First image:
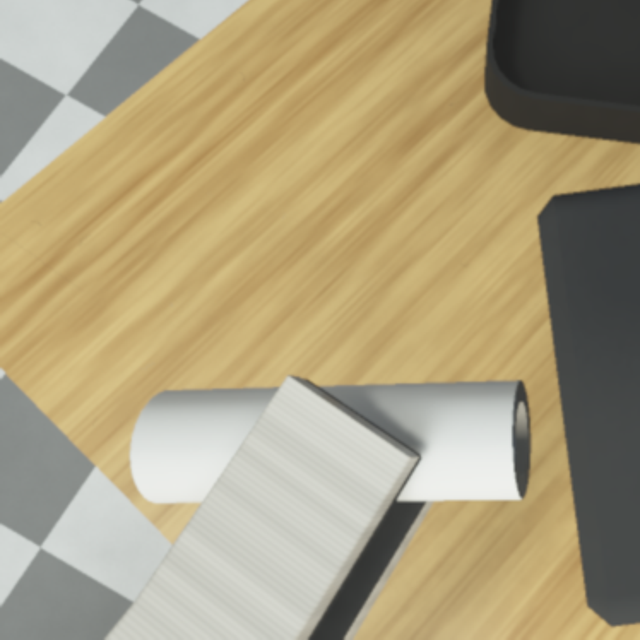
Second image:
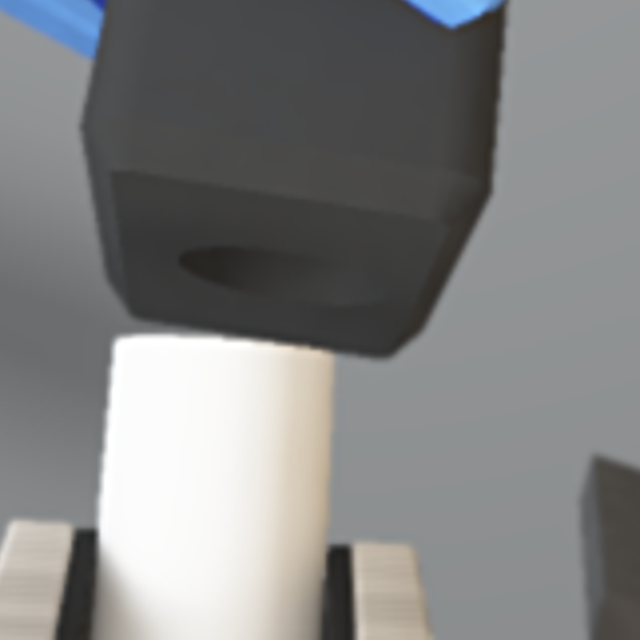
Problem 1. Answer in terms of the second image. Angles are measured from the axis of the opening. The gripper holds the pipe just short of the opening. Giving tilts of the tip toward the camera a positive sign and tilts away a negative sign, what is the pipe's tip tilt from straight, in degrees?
+6°
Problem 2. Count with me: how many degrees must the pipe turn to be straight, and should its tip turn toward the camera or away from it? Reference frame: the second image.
6 degrees, away from the camera.
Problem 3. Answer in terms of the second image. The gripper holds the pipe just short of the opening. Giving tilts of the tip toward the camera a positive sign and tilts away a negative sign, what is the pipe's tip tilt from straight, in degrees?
+6°
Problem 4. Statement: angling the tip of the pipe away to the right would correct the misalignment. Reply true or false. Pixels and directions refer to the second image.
true
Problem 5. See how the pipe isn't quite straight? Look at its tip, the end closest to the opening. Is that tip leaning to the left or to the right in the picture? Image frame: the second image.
Left
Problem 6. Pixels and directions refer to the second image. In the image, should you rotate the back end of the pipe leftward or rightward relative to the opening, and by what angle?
Leftward, 5°
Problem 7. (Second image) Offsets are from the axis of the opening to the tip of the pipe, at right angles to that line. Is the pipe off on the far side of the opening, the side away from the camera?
No
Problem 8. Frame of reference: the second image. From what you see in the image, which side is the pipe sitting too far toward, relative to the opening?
The left
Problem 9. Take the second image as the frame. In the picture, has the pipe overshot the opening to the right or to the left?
It has overshot to the left.
